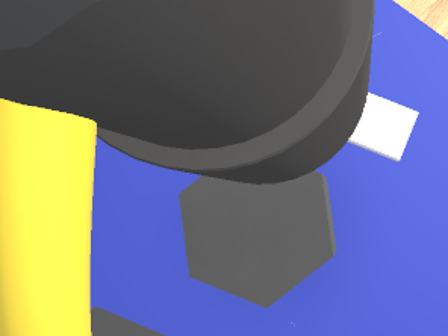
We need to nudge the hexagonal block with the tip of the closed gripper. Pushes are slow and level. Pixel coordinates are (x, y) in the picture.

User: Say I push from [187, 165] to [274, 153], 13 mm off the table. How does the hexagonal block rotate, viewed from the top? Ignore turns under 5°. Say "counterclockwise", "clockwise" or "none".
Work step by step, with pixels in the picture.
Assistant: In the picture, it goes mostly right.
The center of mass is at [262, 223].
The push's line passes above the center of mass.
Pushing right, above the center of mass, turns it clockwise.
Answer: clockwise
